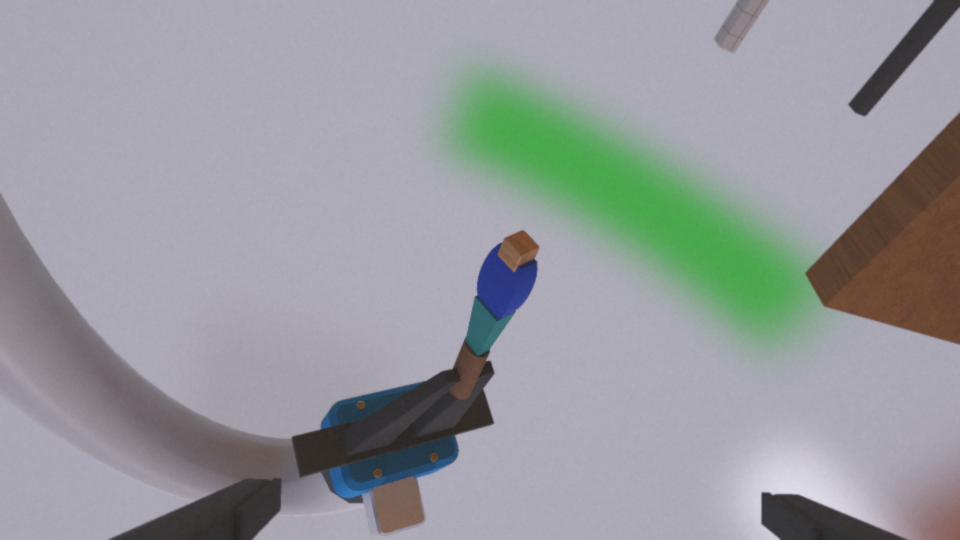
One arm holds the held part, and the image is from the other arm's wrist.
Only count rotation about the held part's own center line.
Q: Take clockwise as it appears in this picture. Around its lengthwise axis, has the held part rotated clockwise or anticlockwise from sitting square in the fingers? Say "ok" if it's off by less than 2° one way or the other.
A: anticlockwise
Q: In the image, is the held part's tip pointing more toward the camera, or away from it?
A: toward
